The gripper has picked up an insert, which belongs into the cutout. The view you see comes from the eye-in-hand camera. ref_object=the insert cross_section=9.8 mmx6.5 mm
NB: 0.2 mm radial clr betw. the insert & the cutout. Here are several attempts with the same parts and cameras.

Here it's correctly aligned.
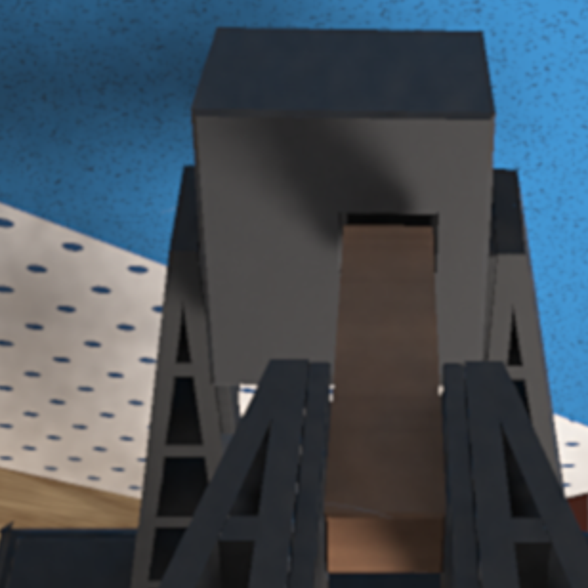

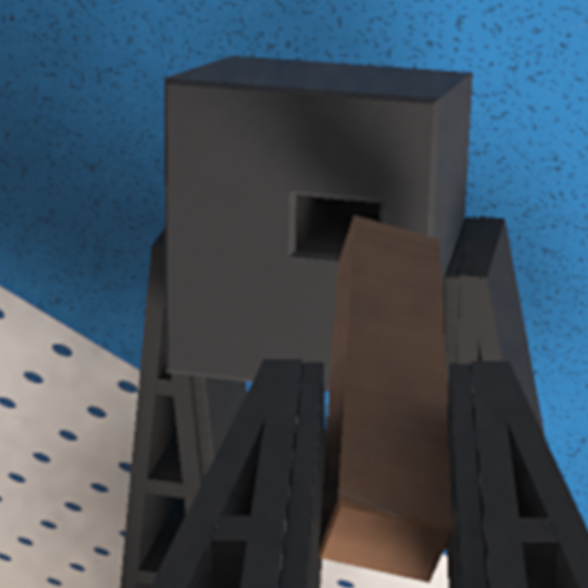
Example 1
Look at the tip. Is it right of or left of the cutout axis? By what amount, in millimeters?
Right, 7 mm
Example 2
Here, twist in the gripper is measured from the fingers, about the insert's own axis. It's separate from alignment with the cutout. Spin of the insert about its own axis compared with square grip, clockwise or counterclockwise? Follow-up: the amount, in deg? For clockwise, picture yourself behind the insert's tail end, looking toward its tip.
Clockwise, 16.8°
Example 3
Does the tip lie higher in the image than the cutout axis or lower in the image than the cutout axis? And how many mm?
Lower, 1 mm
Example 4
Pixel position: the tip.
(388, 250)
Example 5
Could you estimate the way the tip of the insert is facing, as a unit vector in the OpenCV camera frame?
[-0.01, -0.51, 0.86]

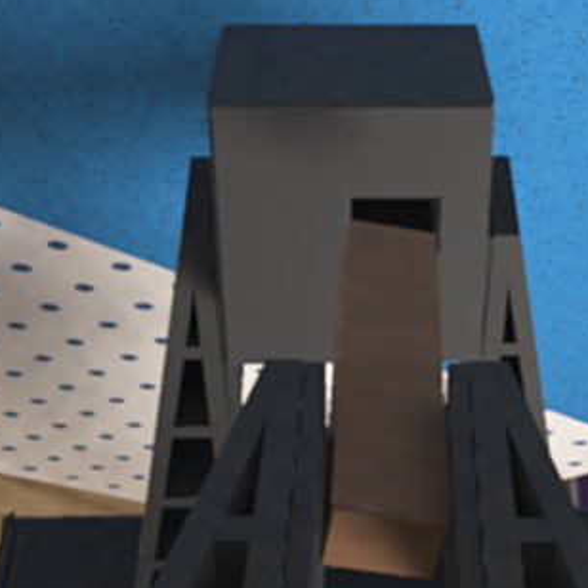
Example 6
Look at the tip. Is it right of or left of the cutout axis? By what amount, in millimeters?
Left, 1 mm
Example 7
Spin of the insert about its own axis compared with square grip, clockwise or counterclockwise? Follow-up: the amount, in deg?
Clockwise, 10.2°
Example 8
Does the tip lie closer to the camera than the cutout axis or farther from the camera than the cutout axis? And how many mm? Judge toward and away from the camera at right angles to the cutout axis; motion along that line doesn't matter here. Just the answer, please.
Closer, 3 mm
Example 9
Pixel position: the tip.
(387, 250)
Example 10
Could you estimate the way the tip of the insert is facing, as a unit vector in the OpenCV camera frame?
[-0.01, -0.51, 0.86]

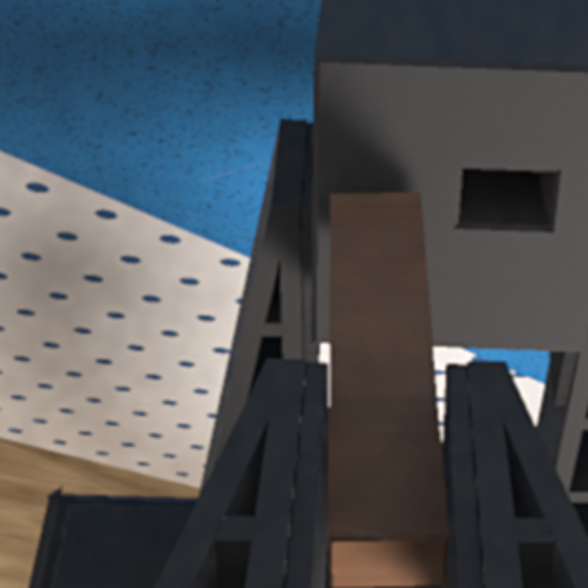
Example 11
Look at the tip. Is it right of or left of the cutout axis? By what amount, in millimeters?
Left, 15 mm
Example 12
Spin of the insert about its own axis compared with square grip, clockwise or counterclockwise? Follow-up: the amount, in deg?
Clockwise, 0.1°
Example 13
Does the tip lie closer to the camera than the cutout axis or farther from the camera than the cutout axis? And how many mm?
Farther, 1 mm
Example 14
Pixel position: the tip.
(375, 215)
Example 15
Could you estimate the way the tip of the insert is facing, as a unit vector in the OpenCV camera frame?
[-0.05, -0.63, 0.78]

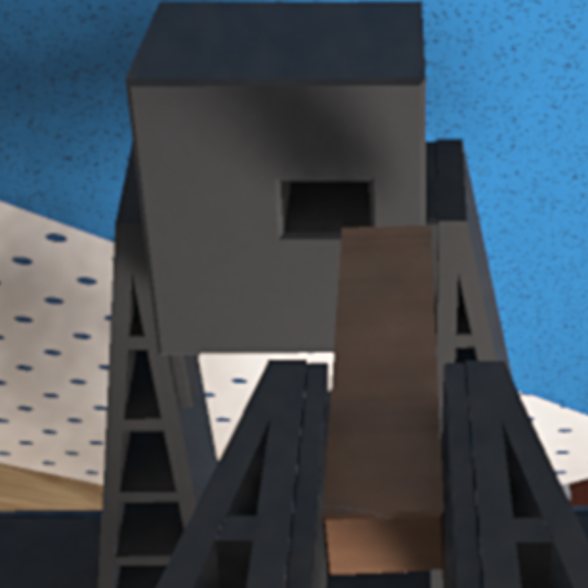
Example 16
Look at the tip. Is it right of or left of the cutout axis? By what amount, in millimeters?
Right, 7 mm
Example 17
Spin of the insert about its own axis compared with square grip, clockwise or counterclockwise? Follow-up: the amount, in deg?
Counterclockwise, 3.3°
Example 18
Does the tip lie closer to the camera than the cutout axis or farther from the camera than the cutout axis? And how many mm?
Farther, 2 mm
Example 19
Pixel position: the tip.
(387, 250)
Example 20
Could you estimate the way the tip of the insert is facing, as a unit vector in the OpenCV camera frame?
[-0.01, -0.51, 0.86]

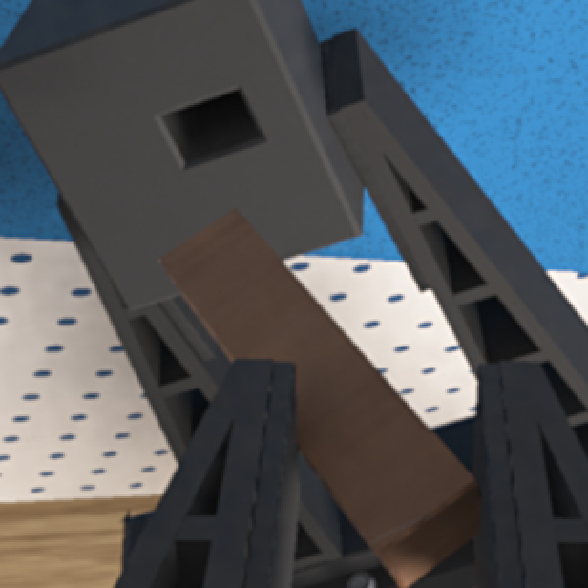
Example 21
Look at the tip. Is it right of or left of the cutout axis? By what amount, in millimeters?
Right, 3 mm
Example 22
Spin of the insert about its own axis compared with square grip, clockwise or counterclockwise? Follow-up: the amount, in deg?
Counterclockwise, 21.1°
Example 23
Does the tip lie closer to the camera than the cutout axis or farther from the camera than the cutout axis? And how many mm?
Farther, 4 mm
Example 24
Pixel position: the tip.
(208, 251)
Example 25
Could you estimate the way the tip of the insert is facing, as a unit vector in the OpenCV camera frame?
[-0.52, -0.50, 0.69]

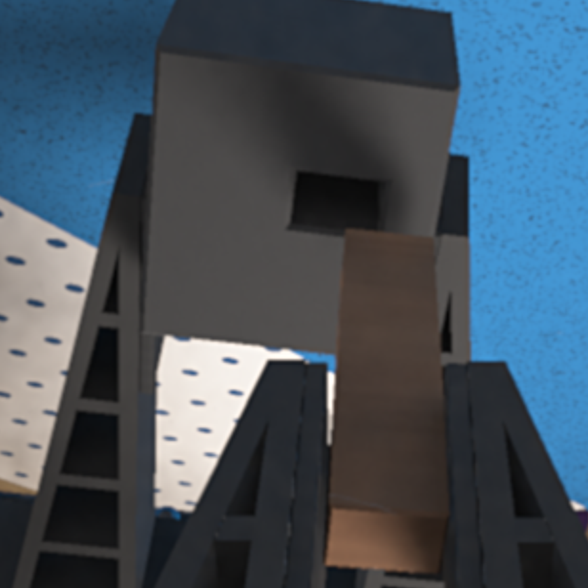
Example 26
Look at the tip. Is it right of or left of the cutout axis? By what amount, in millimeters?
Right, 6 mm
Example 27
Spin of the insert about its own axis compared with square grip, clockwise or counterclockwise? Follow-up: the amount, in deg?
Clockwise, 5.8°
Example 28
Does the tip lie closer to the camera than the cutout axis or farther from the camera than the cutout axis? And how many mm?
Farther, 5 mm
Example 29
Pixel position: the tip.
(386, 256)
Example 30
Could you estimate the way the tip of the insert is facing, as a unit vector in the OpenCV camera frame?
[-0.02, -0.49, 0.87]
